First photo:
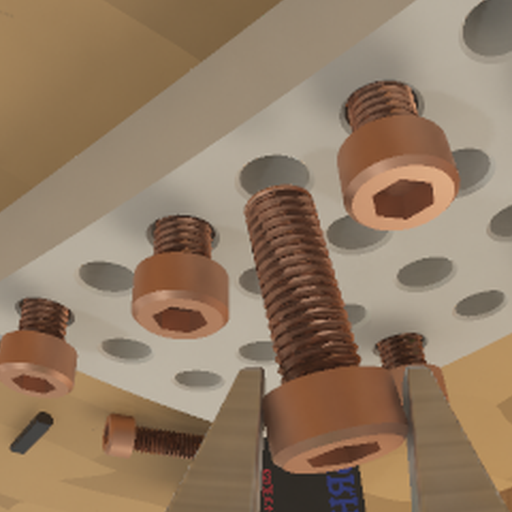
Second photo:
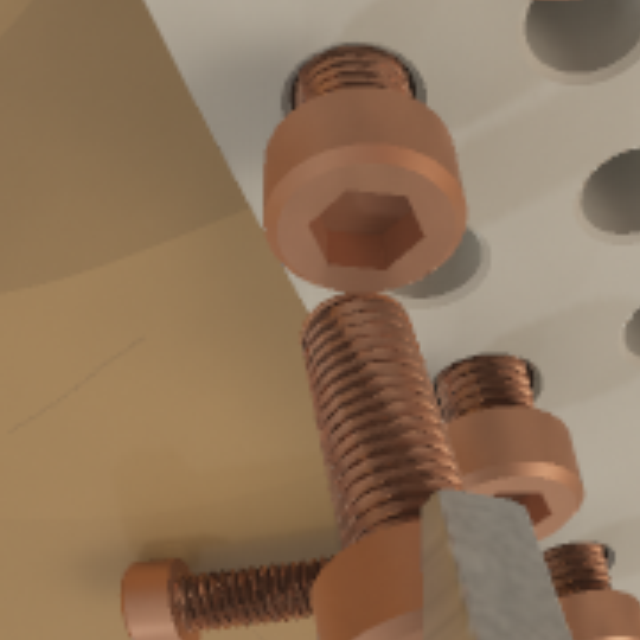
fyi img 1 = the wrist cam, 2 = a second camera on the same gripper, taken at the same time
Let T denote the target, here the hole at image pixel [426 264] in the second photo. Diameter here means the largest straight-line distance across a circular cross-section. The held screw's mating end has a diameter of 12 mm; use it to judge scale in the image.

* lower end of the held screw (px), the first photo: x=278, y=204
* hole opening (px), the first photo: x=274, y=181
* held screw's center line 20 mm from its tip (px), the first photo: x=304, y=307
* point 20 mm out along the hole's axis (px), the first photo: x=281, y=268
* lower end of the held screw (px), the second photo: x=355, y=329
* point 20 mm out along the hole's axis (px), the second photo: x=447, y=393
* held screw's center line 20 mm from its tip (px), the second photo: x=390, y=465
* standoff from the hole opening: 13.6 mm
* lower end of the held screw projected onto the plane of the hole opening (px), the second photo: x=348, y=244
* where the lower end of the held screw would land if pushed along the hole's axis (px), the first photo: x=274, y=146

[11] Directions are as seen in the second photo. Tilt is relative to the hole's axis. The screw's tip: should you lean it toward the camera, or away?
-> toward

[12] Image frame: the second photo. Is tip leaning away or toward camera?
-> away

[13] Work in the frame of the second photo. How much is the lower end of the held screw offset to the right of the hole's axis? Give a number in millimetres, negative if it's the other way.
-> -8.7

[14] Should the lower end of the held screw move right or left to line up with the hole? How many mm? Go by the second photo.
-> 8.7 mm right

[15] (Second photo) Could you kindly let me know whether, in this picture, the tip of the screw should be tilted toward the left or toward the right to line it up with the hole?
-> The tip should be tilted toward the right.

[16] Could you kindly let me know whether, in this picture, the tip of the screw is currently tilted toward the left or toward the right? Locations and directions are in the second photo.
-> The tip is tilted toward the left.

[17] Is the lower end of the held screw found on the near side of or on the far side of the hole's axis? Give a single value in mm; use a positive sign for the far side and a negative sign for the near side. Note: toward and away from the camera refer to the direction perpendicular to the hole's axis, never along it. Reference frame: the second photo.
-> -4.7

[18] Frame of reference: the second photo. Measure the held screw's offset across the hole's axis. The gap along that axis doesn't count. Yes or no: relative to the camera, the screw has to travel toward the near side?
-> No

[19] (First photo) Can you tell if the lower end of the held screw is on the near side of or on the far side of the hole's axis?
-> near side

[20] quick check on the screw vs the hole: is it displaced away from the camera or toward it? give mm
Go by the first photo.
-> toward the camera, 9.9 mm
